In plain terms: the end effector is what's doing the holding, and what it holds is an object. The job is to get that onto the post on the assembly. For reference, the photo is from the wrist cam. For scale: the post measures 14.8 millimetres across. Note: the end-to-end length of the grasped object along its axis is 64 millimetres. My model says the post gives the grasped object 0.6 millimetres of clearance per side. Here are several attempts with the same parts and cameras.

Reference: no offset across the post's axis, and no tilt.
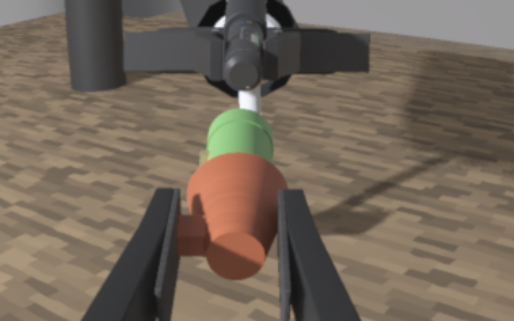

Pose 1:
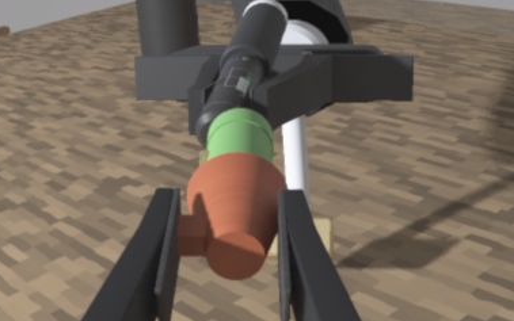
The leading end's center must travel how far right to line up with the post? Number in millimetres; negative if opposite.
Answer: -6.9
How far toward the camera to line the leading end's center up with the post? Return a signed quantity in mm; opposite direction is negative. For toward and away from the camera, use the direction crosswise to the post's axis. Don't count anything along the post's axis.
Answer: -3.1
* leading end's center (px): [240, 137]
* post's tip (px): [217, 135]
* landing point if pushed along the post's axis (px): [241, 135]

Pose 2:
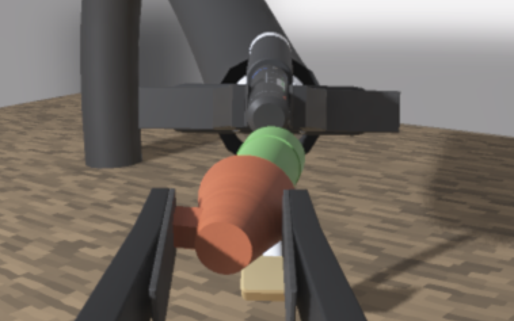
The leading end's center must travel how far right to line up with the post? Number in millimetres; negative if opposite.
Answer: -1.6
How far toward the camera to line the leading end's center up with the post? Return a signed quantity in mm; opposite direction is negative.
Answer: 4.5
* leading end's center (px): [273, 157]
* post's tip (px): [268, 118]
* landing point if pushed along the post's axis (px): [273, 131]

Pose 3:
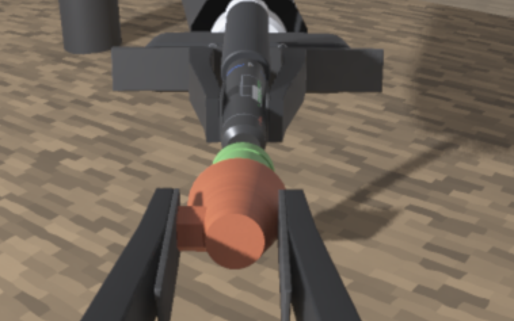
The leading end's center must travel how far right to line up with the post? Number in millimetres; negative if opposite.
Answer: 0.0
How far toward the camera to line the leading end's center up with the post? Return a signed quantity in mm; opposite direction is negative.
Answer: 0.4
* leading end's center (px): [242, 173]
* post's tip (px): [243, 147]
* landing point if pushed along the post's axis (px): [243, 148]

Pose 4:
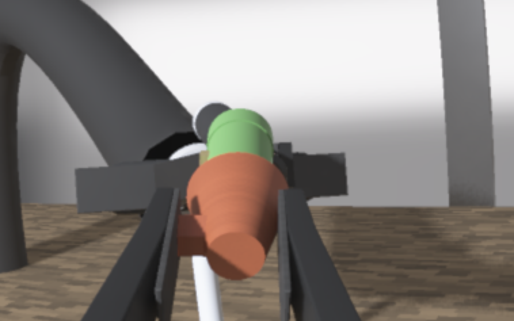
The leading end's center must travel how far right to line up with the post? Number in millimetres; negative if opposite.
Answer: 9.0
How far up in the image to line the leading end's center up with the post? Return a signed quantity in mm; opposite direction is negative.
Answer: -13.6
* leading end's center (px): [240, 137]
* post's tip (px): [266, 176]
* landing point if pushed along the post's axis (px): [238, 135]

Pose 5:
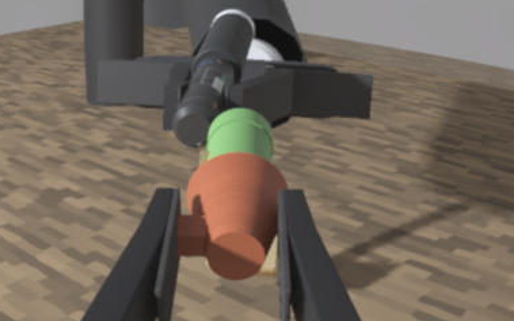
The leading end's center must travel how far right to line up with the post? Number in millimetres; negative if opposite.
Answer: -14.5
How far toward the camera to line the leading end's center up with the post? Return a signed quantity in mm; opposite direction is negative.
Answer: -5.0
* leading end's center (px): [240, 137]
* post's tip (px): [194, 129]
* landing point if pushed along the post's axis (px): [242, 129]

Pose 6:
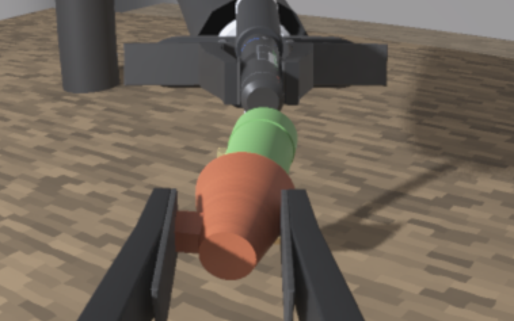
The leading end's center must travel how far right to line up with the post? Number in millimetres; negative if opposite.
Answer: -0.1
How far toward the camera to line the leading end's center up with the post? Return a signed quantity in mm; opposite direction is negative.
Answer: 0.1
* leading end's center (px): [265, 137]
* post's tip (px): [262, 101]
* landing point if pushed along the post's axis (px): [263, 102]

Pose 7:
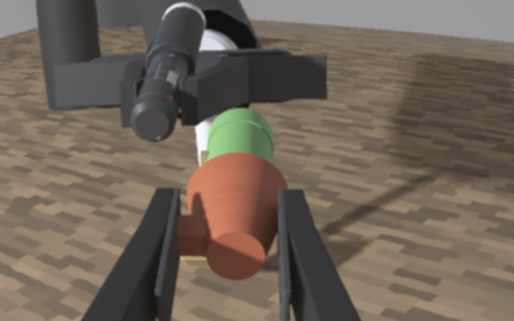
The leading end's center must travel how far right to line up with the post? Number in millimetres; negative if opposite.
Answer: -27.9
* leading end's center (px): [240, 137]
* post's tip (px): [152, 124]
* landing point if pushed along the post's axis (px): [241, 124]
